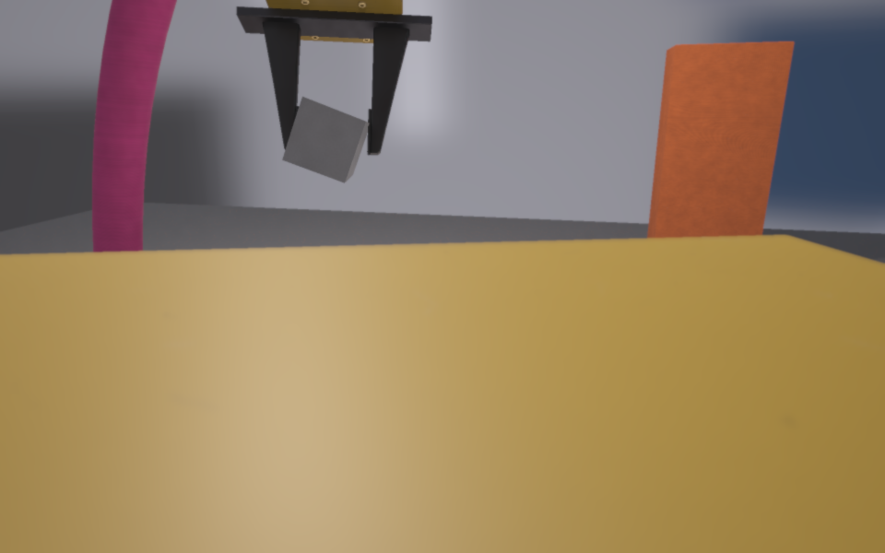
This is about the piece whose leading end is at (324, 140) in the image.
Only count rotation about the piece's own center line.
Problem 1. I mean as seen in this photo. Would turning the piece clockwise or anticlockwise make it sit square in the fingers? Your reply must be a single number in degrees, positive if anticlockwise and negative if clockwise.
19

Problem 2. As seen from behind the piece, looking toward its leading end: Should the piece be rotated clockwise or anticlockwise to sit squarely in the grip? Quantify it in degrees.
19° clockwise

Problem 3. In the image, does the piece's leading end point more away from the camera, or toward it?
Toward

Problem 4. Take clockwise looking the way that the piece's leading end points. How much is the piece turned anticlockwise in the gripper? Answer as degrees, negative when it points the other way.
19

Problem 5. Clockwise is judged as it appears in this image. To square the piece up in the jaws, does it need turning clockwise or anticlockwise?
Anticlockwise
